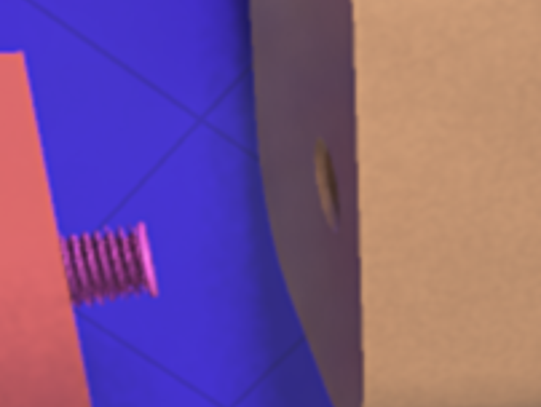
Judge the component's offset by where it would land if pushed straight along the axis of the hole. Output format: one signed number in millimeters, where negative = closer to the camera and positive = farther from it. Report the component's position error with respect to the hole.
-7
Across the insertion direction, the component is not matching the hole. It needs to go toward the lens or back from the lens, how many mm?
Back from the lens, 7 mm.
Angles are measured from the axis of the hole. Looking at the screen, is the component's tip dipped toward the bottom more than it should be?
No
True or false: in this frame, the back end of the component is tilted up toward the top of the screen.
False
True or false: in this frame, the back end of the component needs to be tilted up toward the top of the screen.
True
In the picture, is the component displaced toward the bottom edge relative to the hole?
Yes
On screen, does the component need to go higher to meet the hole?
Yes
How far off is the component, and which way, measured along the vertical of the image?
5 mm toward the bottom
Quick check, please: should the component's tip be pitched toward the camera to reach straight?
No
